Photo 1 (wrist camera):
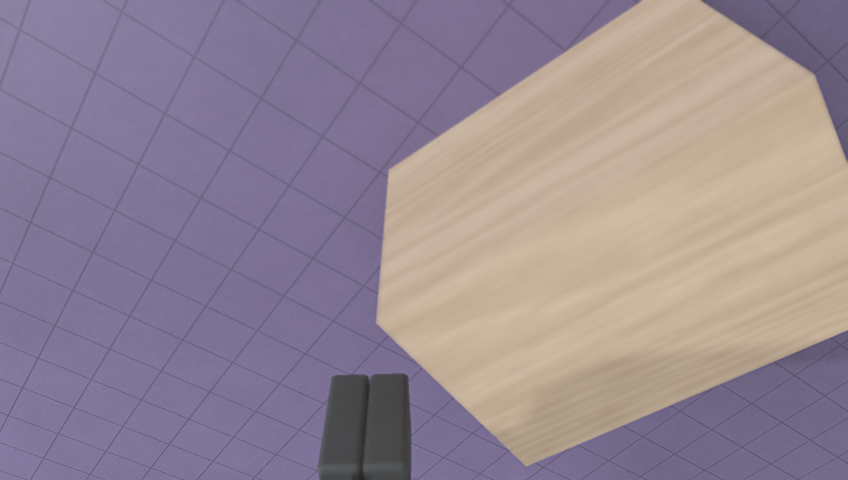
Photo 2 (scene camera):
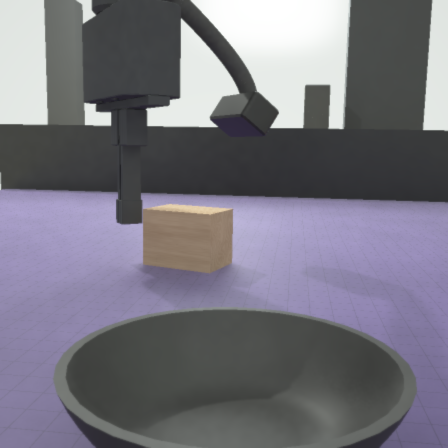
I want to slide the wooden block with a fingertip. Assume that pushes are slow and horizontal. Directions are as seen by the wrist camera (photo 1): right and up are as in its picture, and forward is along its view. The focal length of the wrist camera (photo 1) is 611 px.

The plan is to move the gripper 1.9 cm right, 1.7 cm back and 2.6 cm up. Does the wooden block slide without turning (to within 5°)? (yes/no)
no

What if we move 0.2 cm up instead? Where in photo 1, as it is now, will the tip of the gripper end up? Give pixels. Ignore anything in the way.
(373, 395)

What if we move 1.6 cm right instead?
(467, 406)

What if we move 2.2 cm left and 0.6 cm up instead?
(241, 367)
